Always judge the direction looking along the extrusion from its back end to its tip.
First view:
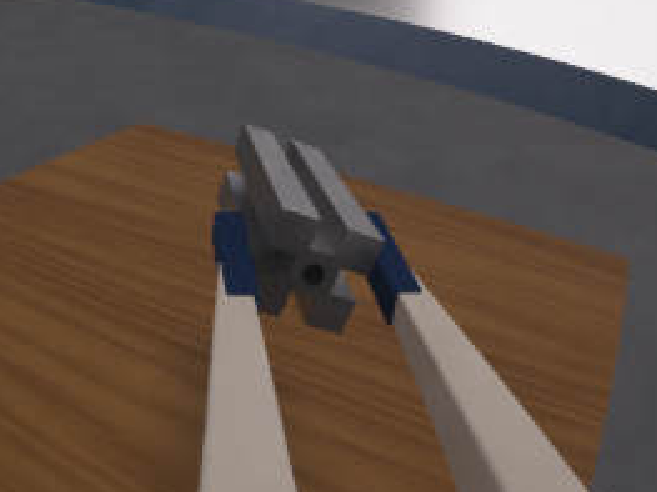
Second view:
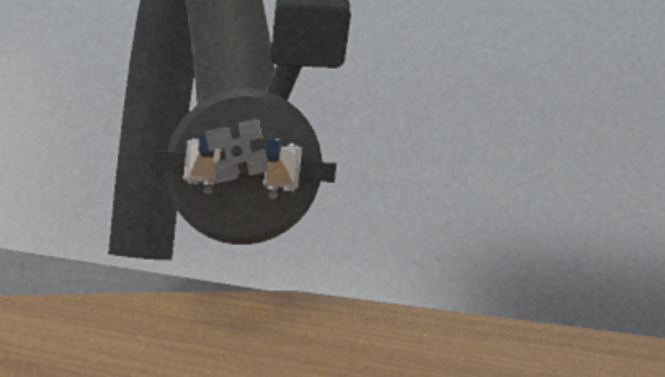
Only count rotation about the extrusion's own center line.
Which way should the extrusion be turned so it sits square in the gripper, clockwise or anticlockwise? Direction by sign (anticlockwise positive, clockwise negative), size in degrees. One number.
+18.0
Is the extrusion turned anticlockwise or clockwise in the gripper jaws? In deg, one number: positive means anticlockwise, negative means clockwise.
-18.0
